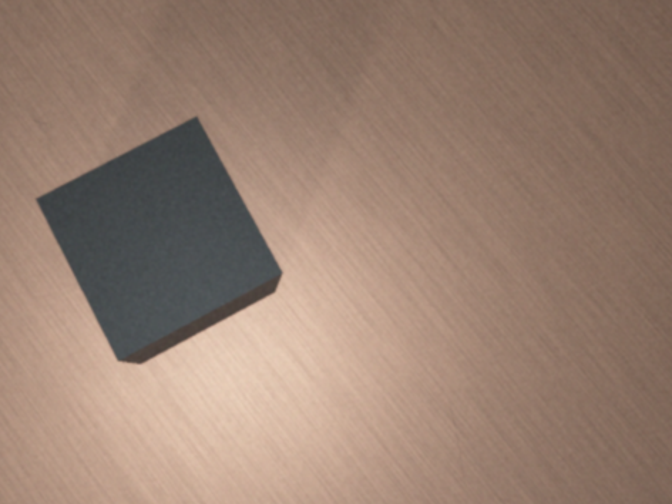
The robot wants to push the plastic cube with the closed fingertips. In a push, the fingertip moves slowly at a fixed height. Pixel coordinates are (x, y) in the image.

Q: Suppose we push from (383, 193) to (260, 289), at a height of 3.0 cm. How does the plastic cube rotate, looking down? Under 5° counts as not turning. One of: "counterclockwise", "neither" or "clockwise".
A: clockwise
